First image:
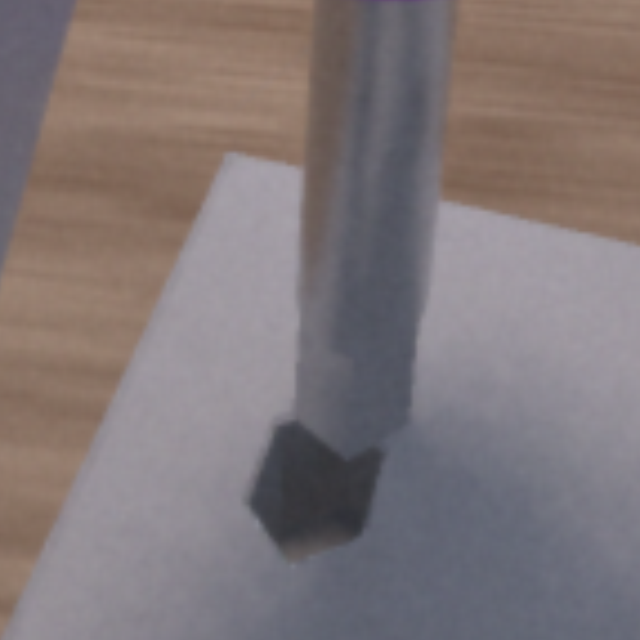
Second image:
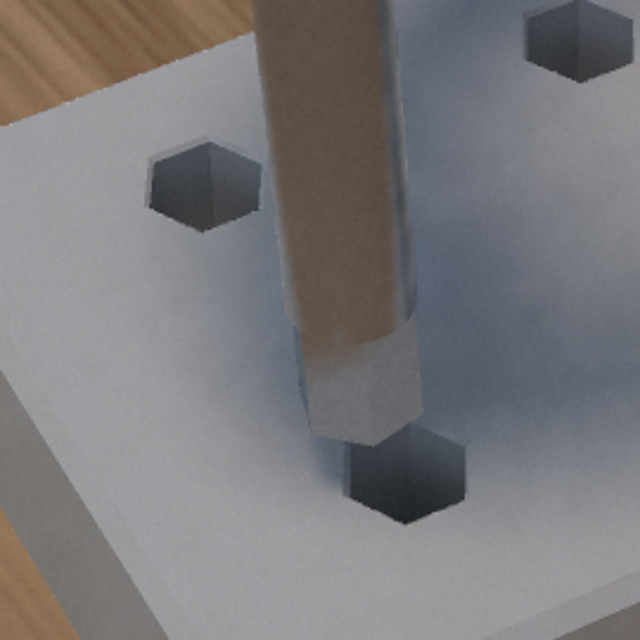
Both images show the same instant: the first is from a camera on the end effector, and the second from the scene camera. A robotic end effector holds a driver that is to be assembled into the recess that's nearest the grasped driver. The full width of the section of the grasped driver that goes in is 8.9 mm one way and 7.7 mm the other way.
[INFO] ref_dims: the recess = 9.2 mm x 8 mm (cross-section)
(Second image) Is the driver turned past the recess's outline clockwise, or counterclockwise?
counterclockwise
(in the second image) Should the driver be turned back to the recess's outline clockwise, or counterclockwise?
clockwise
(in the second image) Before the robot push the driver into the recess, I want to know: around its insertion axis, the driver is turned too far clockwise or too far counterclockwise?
Too far counterclockwise
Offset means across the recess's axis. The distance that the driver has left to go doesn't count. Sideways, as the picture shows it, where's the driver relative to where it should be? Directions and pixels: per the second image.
Too far left
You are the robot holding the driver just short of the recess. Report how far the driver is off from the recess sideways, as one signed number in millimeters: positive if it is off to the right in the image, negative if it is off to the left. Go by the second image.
-3.1 mm
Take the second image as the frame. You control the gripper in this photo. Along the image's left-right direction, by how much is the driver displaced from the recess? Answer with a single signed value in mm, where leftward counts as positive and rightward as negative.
+3.1 mm
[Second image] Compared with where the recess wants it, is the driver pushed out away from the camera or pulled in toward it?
Pushed out
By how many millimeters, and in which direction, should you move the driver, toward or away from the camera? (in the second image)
0.9 mm toward the camera
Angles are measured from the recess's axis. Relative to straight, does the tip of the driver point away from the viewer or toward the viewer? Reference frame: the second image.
toward
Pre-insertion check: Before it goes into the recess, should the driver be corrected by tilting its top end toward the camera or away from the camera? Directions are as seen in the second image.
Its top end should be tilted 6° toward the camera.
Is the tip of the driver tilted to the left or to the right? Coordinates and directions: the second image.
The tip is tilted to the right.
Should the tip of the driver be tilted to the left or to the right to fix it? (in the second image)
The tip should be tilted to the left.
